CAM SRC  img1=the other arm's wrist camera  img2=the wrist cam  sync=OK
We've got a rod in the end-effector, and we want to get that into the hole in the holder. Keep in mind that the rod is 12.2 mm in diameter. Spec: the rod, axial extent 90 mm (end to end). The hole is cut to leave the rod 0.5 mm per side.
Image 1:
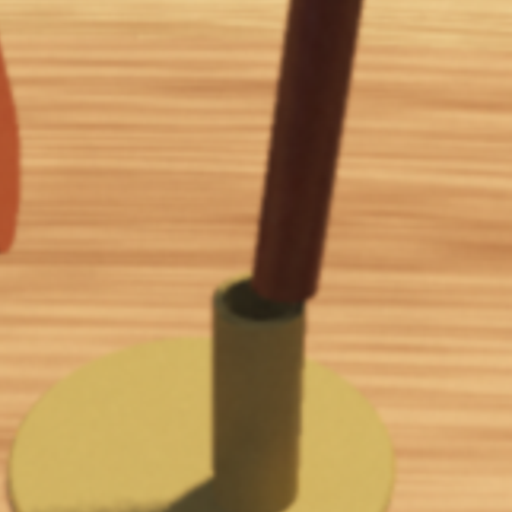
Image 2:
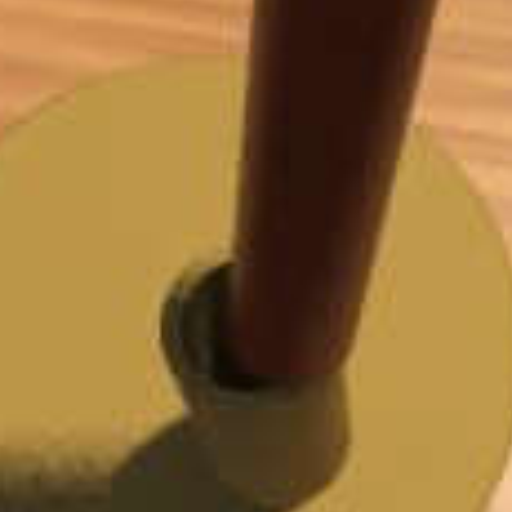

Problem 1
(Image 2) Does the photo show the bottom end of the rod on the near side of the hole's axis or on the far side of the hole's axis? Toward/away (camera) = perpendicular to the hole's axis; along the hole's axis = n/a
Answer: near side

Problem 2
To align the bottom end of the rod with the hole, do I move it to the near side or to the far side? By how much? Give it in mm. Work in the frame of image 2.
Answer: far side, 2 mm

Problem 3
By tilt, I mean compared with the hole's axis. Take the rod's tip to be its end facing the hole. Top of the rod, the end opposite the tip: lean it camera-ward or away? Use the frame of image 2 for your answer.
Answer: Camera-ward

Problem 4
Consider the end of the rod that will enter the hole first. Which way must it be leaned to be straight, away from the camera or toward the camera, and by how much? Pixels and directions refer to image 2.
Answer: Away from the camera, 6°

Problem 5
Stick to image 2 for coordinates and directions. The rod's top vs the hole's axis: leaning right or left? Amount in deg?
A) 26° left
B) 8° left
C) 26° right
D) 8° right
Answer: D

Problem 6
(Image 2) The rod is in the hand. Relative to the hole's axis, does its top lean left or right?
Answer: right

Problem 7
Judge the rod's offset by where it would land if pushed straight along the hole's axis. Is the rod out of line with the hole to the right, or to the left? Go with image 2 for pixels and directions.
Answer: right

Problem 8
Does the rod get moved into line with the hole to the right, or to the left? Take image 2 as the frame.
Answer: left
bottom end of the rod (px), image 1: [284, 286]
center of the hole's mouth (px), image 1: [259, 298]
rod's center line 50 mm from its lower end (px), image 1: [323, 20]
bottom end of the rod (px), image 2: [291, 325]
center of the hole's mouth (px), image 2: [249, 324]
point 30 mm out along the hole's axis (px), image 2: [219, 216]
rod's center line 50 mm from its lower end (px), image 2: [339, 32]
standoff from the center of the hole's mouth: 3 mm
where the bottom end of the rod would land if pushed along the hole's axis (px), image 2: [293, 334]
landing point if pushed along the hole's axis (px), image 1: [283, 300]
